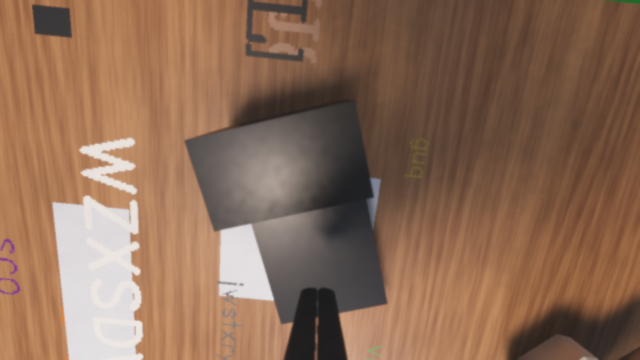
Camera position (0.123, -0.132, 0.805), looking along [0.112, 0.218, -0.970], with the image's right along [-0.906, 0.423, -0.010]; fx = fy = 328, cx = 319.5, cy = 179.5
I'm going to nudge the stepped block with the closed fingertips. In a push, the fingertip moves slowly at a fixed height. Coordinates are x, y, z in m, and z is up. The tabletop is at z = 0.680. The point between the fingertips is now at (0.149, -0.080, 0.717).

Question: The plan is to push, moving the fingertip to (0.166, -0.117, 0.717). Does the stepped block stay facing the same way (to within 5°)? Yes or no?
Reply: No

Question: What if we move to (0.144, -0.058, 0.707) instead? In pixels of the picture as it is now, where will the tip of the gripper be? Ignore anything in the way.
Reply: (360, 325)

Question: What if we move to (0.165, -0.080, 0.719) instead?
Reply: (270, 318)

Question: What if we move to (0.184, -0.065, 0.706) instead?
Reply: (246, 348)
